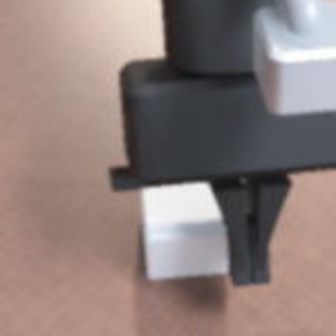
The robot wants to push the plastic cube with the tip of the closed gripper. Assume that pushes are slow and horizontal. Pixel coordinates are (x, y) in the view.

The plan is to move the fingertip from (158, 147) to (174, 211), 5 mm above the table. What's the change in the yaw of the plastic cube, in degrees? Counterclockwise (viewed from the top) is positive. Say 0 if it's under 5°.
0
